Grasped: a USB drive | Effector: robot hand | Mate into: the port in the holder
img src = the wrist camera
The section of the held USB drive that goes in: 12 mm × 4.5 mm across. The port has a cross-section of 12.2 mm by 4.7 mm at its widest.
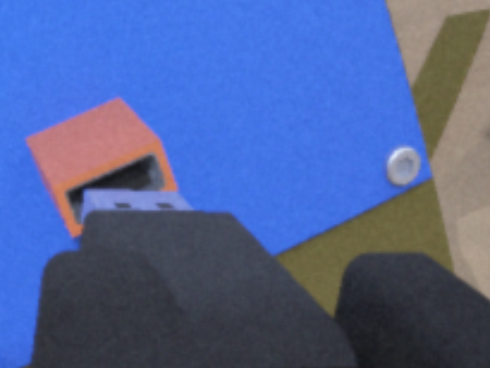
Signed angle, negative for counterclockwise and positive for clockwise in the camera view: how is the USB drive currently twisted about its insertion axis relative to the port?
26.8°
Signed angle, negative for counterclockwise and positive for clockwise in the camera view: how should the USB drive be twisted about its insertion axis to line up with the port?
-26.8°
